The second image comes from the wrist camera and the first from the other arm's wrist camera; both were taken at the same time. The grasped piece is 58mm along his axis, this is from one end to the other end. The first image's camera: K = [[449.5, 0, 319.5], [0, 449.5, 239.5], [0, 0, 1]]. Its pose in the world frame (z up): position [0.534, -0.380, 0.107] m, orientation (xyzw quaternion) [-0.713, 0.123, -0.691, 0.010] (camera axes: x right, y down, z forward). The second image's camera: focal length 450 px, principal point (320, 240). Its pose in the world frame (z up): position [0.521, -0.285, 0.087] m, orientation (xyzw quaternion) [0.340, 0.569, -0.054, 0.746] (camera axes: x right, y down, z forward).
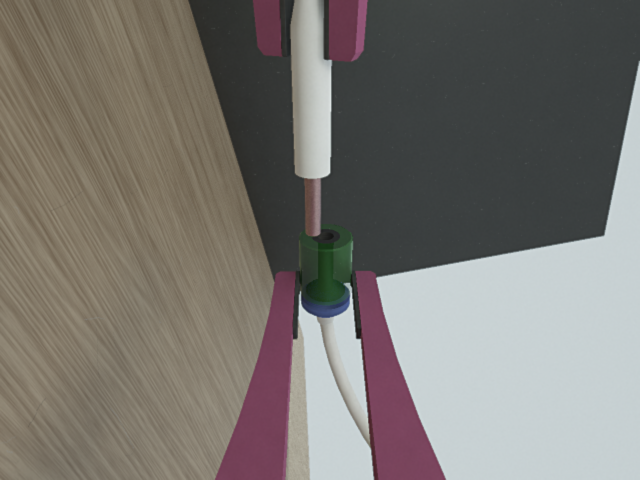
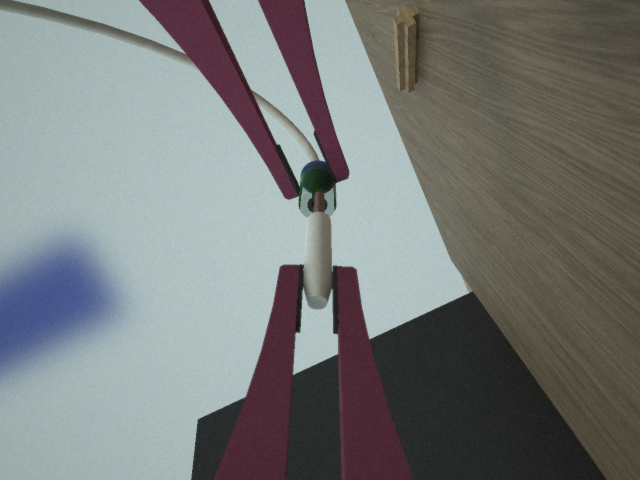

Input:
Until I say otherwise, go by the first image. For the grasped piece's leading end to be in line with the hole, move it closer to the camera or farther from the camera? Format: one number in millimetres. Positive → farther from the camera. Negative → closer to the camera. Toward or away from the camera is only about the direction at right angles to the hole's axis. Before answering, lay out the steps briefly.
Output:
The first image: tip at (313, 234), hole at (325, 236)
The second image: tip at (319, 195), hole at (317, 205)
Let g be the gap along the axis, d the offset away from the first image's camera, and s the offset to the right in the first image
s ≈ -3.5 mm
In the first image it looks 0.5 mm out along the axis: 0.86 g + 0.51 d + 0.01 s = 0.5
In the second image it looks -3.8 mm out along the axis: 0.54 g + 0.77 d + 0.34 s = -3.8
Solving: g = 4.5 mm, d = -6.5 mm
Answer: 6.5
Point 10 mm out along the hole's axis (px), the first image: (326, 204)
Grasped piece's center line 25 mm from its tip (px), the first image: (312, 144)
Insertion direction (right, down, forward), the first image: [0.00, 0.86, 0.51]
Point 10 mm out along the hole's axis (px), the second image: (317, 219)
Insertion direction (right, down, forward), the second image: [0.01, -0.60, 0.80]
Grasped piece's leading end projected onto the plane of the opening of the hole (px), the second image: (319, 189)
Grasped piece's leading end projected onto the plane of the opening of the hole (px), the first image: (313, 248)
